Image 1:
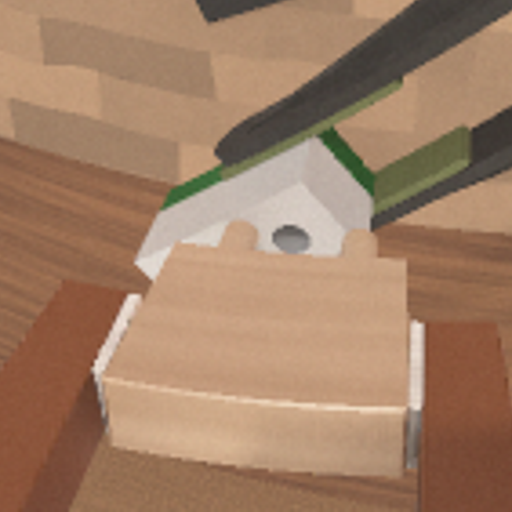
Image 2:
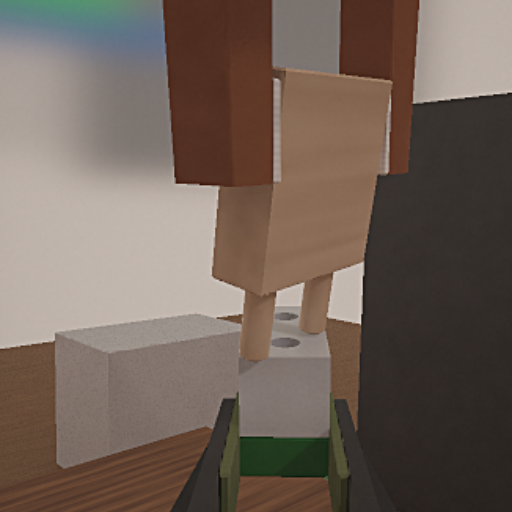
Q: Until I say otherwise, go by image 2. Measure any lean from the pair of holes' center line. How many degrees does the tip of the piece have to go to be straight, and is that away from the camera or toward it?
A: 6°, toward the camera
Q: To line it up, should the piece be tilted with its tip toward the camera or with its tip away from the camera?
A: Tilt it 6° with its tip toward the camera.
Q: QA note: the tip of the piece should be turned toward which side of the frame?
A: Right
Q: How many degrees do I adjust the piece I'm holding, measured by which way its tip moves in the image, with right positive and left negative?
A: 6°
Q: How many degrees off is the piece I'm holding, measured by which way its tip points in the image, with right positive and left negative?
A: -6°
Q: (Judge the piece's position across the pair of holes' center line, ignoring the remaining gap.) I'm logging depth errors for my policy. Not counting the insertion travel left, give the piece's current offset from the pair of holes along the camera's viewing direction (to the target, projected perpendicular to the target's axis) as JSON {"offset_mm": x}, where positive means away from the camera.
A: {"offset_mm": -11.1}
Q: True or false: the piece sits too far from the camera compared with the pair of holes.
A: False
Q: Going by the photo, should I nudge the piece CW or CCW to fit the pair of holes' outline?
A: Nudge it 37° CCW.
